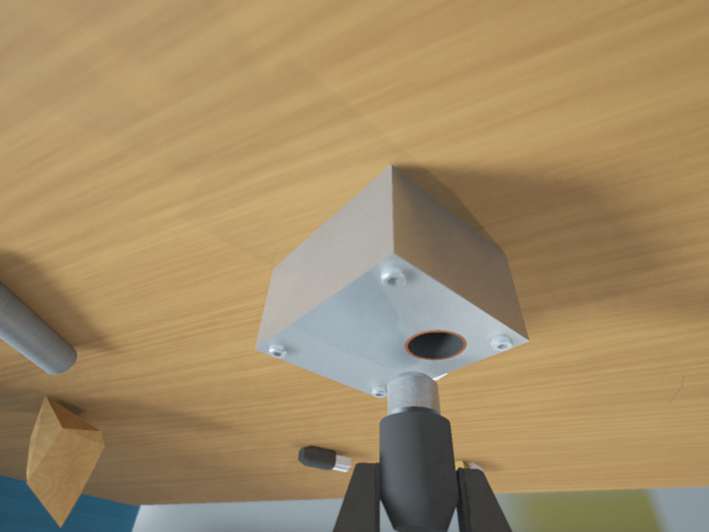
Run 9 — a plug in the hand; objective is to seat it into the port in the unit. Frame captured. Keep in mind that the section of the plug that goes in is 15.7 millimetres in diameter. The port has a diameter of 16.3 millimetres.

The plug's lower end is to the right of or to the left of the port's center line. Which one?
left
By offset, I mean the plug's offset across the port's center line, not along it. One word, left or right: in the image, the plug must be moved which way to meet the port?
right
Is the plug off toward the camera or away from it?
away
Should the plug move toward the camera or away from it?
toward
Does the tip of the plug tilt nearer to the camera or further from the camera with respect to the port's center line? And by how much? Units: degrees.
1 degree further
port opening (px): [435, 345]
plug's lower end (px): [412, 379]
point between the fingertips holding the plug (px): [417, 469]
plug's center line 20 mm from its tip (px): [415, 446]
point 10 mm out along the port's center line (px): [438, 377]
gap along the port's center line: 0.005 m
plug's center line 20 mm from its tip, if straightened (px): [415, 446]
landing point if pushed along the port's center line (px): [411, 365]
